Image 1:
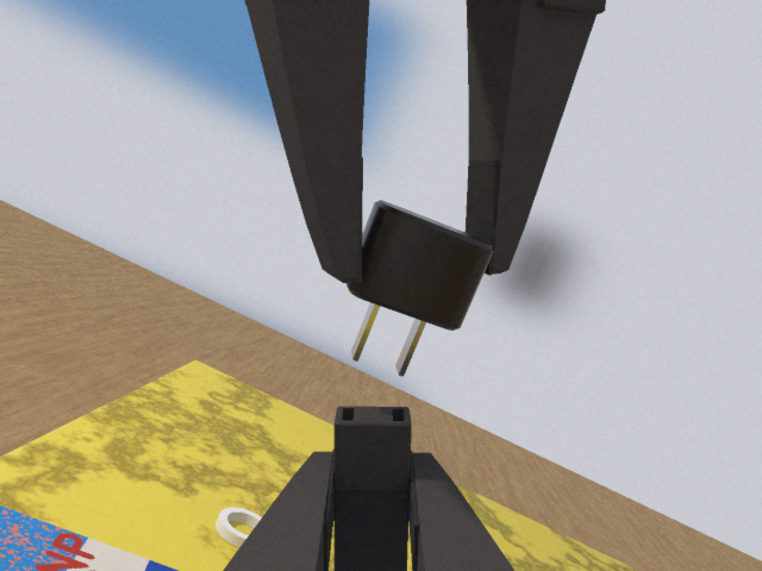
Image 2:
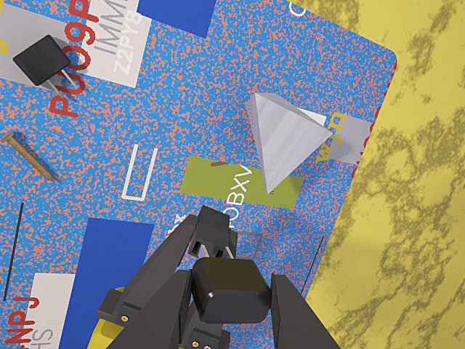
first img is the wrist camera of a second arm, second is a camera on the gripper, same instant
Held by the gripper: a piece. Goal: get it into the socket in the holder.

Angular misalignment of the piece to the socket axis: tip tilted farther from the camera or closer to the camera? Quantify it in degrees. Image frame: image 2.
5 degrees closer

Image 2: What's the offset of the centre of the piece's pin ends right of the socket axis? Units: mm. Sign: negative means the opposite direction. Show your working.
Tip at (213, 250), socket at (207, 252)
Gap along the axis ≈ 10.4 mm
Pushed straight in, it lands at (214, 240)
Its miss has a component of 5.1 px right
Scale that way ≈ 1.9 px/mm
Offset = 5.1 / 1.9 = 2.7 mm
Final answer: 2.7

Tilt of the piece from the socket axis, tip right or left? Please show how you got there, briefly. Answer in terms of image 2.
Tip at (213, 250)
30 mm back along its center line: (231, 292)
If it were straight, that would be at (207, 287)
The difference has a component of 24.1 px right
At about 2.35 px/mm, that's 24.1 / 2.35 = 10.3 mm
Its back end leans asin(10.3 / 30) = 20° that way, so its tip points left
Final answer: Left

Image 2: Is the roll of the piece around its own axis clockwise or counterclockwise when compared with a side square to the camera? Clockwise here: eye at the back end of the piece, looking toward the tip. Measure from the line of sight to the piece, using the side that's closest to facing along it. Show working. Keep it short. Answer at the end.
Across its tip, its midline runs from (199, 249) to (226, 251)
Square to the camera, that would run from (199, 256) to (226, 244)
So it's rolled about 35° clockwise
Final answer: Clockwise

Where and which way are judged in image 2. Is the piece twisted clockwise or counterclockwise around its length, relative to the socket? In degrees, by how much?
7 degrees counterclockwise

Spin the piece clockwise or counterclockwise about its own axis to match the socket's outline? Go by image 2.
Clockwise

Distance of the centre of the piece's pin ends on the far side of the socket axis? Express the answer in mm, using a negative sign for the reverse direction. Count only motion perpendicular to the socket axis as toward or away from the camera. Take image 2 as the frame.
-7.5

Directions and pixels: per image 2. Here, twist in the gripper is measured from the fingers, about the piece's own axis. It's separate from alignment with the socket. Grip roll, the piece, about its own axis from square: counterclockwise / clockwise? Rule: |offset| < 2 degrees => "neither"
Clockwise
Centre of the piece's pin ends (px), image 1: (376, 364)
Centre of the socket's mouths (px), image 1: (373, 414)
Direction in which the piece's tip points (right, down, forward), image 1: [-0.37, 0.91, 0.18]
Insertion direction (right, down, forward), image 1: [-0.02, 0.98, 0.21]
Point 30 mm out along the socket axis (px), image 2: (201, 286)
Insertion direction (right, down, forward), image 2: [0.02, -0.32, 0.95]
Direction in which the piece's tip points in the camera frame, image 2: [-0.30, -0.42, 0.85]
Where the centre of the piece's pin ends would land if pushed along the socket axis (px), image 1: (375, 402)

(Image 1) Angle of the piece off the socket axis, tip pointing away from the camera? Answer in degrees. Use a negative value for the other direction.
-1
